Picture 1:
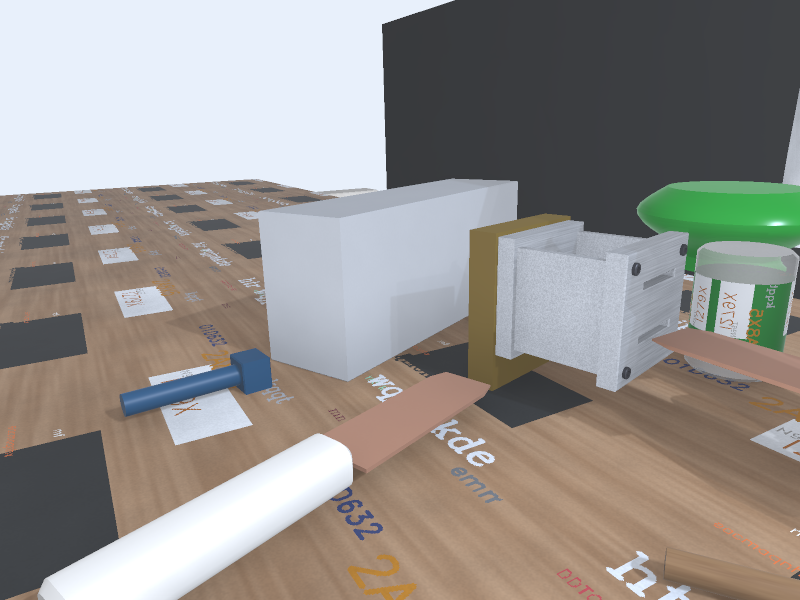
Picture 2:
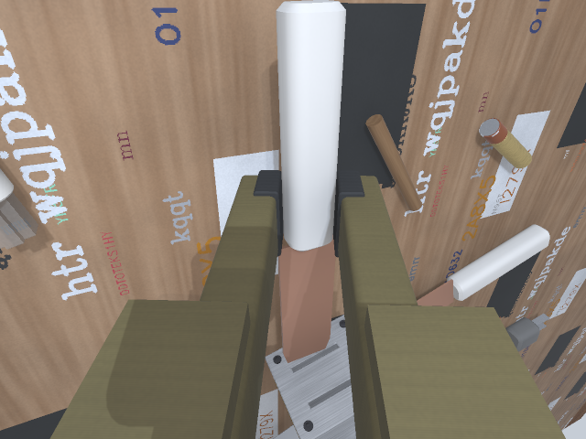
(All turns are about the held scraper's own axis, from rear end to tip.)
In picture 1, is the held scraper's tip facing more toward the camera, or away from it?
Away
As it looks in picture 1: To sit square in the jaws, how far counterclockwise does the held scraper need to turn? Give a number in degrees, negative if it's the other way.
-25.9
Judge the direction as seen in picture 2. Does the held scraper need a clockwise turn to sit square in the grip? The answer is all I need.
Yes
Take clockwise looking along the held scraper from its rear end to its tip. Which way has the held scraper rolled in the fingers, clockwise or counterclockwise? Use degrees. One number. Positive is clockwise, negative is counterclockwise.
-25.9
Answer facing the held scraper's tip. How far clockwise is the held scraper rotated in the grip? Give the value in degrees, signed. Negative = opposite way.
25.9
